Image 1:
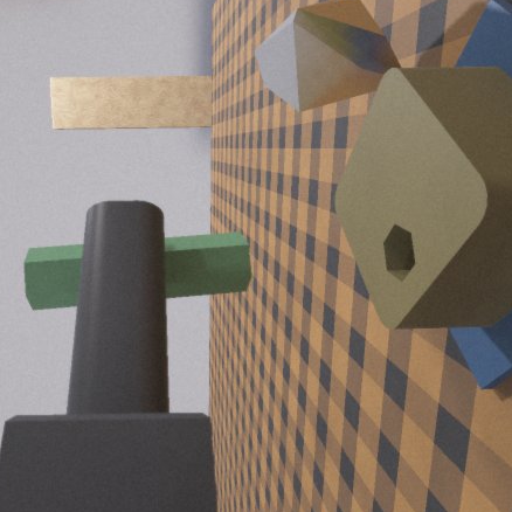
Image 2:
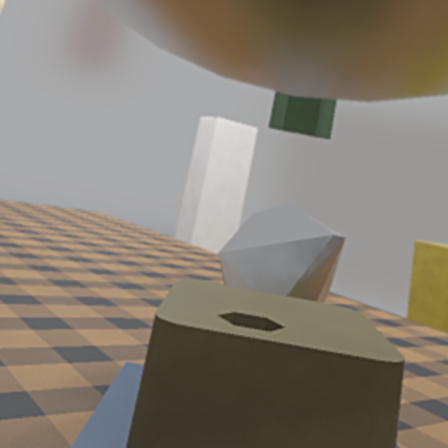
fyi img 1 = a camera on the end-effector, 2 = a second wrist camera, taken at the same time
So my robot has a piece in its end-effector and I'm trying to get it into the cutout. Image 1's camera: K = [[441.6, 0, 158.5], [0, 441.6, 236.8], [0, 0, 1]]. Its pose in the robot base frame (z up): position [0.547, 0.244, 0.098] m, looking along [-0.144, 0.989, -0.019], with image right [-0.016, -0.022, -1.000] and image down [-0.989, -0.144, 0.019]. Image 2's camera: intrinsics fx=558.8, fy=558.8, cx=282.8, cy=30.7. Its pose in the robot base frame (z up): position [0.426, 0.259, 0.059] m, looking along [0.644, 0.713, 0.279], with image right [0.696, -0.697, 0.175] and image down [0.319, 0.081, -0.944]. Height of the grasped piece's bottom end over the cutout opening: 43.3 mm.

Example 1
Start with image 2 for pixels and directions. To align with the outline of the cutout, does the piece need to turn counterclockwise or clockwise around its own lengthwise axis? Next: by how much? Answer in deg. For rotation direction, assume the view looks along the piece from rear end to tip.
6° counterclockwise

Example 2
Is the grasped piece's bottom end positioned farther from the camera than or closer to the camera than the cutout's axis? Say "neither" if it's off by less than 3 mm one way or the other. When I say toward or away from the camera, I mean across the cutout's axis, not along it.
closer

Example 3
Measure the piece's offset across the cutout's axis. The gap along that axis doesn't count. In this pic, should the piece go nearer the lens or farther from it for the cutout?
Farther

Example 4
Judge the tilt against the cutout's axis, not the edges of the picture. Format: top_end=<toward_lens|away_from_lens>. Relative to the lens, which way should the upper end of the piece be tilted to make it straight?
top_end=away_from_lens

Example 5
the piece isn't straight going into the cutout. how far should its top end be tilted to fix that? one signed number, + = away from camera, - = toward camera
+5°

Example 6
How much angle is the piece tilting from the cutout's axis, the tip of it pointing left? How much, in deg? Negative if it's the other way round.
1

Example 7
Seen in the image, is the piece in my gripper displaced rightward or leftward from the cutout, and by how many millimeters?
Rightward, 3.6 mm

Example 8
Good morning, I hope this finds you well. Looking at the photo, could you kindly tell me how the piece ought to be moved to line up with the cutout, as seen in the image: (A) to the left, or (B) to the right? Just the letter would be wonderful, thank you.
A
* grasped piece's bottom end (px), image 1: (243, 261)
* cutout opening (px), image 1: (398, 252)
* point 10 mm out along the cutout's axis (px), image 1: (361, 253)
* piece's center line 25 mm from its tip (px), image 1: (146, 269)
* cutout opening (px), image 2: (251, 321)
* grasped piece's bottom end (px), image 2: (299, 133)
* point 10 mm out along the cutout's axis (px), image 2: (259, 274)
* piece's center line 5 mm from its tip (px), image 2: (302, 113)
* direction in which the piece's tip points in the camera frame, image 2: [-0.19, 0.96, -0.20]
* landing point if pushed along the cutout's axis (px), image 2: (266, 328)
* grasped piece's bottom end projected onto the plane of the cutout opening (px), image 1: (410, 258)

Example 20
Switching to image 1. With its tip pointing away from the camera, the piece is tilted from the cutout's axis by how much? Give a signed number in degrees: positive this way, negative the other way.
3
